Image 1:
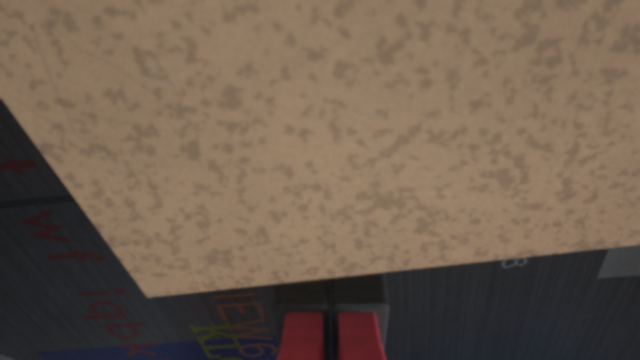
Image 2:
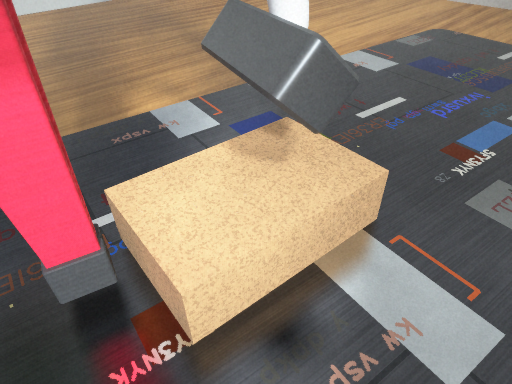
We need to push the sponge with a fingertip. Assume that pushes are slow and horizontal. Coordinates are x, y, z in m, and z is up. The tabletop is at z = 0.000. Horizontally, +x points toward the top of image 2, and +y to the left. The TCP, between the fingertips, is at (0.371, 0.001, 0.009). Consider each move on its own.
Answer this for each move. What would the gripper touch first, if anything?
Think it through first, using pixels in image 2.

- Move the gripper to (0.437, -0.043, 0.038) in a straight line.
Path of the gripper's tip: (86, 277) to (204, 133)
Height above the table: 0.009 m to 0.038 m
After 0.010 m, a finger hits the sponge at (125, 233).
Answer: The sponge

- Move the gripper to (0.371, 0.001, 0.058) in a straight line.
Path of the gripper's tip: (86, 277) to (39, 181)
Height above the table: 0.009 m to 0.058 m
Nothing is in the way.
Answer: Nothing
